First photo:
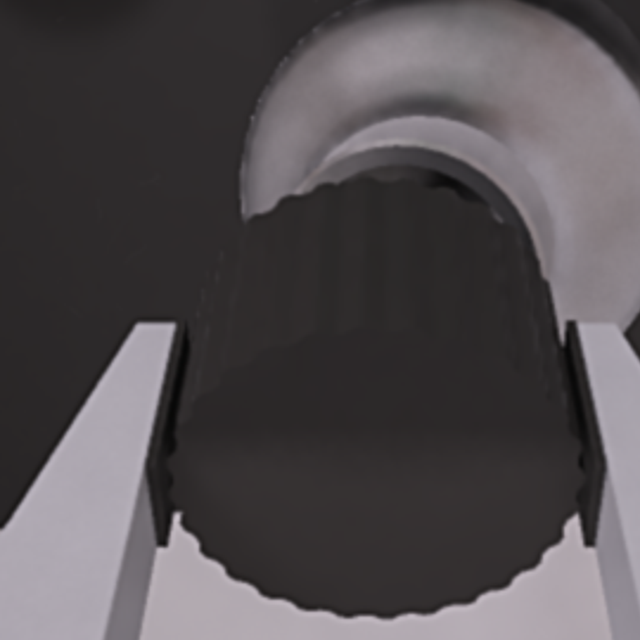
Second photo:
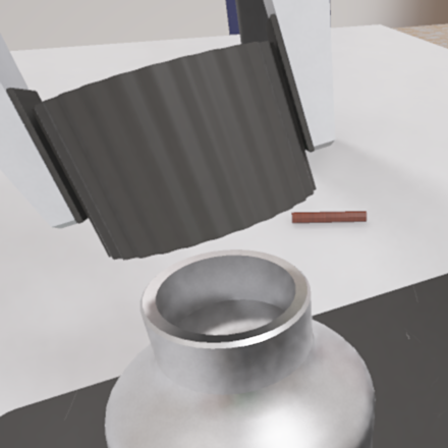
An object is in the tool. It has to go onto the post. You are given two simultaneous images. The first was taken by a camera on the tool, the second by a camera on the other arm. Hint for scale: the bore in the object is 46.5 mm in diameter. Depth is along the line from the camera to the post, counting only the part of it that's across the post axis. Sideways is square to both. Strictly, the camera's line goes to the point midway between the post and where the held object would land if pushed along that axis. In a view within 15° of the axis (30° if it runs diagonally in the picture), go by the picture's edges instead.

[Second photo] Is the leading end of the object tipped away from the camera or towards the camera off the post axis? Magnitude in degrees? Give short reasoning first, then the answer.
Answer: If it were straight, the object would be seen about 63° from end-on
It's seen about 81° from end-on
Its rear end leans 81 - 63 = 18° away from the camera, so its leading end points towards the camera
=> 18° towards
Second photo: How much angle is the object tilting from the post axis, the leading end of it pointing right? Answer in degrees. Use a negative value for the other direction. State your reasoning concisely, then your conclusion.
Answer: Leading end at [214, 218]
30 mm back along its center line: [160, 83]
If it were straight, that would be at [191, 83]
The difference has a component of 31.7 px left
At about 4.94 px/mm, that's 31.7 / 4.94 = 6.4 mm
Its rear end leans asin(6.4 / 30) = 12° that way, so its leading end points right
=> 12
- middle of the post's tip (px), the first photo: [405, 274]
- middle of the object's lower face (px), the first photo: [376, 324]
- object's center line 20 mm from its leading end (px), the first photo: [376, 422]
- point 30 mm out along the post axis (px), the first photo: [363, 347]
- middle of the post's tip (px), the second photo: [227, 291]
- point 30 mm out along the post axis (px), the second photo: [209, 185]
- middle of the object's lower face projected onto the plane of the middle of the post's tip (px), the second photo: [227, 291]
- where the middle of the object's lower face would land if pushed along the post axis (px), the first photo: [405, 274]
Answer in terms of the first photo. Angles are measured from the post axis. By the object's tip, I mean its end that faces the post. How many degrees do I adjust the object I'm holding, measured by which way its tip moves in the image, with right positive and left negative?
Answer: 19°
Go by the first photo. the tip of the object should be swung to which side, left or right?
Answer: right
